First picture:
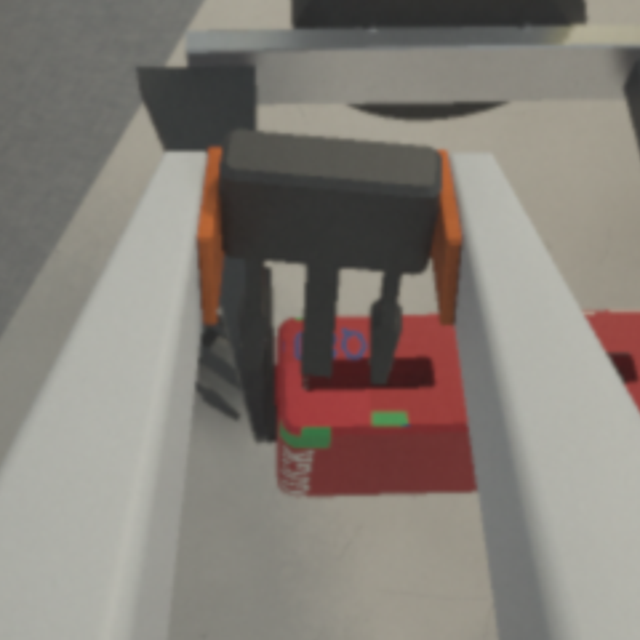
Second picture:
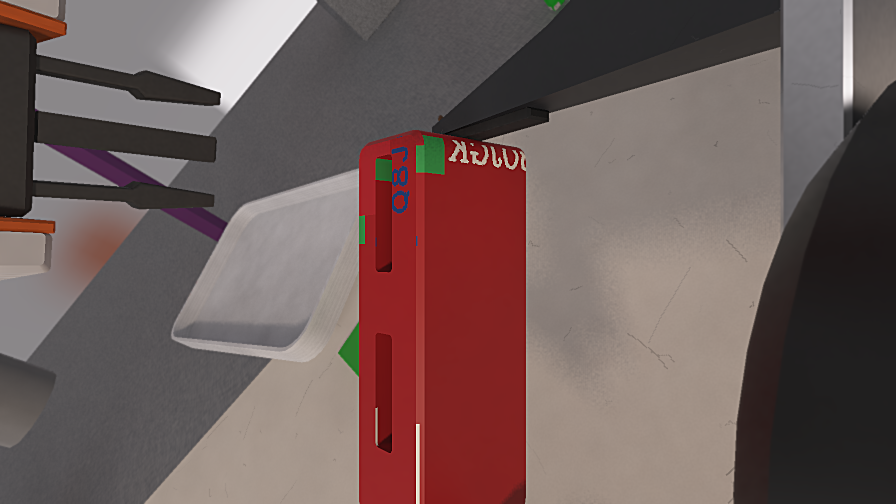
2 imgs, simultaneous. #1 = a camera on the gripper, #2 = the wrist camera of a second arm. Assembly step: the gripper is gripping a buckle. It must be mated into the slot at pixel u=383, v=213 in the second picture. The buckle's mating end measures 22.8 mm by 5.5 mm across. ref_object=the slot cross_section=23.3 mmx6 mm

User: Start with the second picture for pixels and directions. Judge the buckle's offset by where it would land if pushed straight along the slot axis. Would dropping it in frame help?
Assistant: Yes
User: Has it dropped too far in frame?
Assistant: No
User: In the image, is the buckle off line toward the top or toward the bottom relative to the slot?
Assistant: Toward the top
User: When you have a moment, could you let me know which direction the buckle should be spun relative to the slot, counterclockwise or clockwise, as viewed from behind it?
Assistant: Counterclockwise
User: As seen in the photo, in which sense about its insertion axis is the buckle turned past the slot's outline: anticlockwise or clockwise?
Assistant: clockwise
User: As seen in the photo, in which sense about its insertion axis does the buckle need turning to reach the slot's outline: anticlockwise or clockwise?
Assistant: anticlockwise
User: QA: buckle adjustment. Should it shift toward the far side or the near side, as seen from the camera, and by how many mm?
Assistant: Near side, 14 mm
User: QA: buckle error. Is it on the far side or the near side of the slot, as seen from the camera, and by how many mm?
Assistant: Far side, 14 mm
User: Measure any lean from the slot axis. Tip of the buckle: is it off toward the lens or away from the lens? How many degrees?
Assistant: Away from the lens, 6°
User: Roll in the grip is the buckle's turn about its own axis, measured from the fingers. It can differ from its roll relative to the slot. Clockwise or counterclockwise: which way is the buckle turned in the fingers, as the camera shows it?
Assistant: clockwise
